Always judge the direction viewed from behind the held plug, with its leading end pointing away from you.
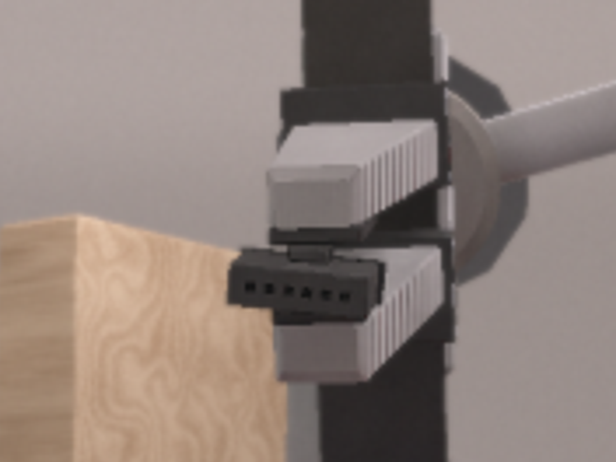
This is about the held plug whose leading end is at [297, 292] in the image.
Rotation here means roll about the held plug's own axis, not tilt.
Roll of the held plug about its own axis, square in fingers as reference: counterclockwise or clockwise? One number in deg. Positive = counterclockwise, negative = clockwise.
7
